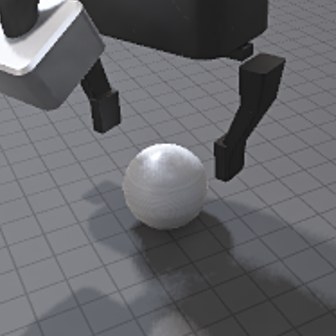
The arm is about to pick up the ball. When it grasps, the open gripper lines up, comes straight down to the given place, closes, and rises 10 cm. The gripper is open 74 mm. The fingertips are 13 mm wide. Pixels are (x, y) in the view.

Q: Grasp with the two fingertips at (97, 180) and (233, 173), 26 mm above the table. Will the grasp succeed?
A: Yes.
